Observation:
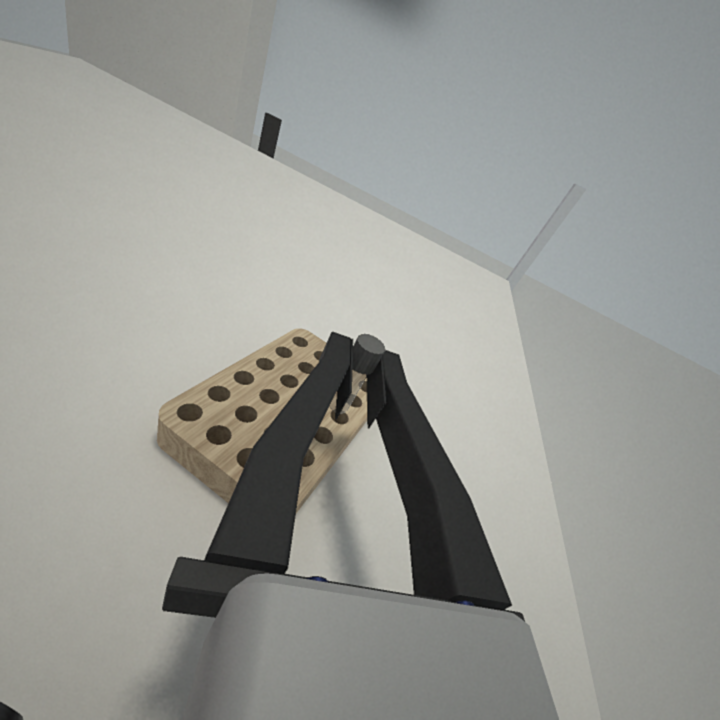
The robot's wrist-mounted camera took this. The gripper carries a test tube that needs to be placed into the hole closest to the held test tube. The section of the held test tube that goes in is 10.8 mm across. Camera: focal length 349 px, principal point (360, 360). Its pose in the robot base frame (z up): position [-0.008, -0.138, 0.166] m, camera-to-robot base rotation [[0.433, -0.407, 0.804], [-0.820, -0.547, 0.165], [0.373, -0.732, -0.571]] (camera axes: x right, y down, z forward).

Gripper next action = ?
It's lined up and straight, so push it straight in.
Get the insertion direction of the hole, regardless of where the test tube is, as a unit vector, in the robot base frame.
[0.00, 0.00, -1.00]
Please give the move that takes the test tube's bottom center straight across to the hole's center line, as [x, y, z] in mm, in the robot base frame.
[0.1, -0.1, 0.0]
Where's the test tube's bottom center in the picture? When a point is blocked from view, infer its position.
(337, 406)
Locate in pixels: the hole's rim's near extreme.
(319, 442)
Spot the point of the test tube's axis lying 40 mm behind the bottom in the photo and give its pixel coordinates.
(369, 346)
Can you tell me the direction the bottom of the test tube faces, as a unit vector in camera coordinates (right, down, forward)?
[-0.39, 0.73, 0.57]
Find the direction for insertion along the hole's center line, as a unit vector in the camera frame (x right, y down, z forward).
[-0.37, 0.73, 0.57]
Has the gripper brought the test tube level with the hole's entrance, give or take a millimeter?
no
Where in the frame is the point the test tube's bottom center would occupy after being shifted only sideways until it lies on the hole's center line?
(338, 406)
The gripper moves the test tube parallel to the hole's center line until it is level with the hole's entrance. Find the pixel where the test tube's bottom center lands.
(322, 435)
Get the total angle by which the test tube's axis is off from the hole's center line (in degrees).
1°
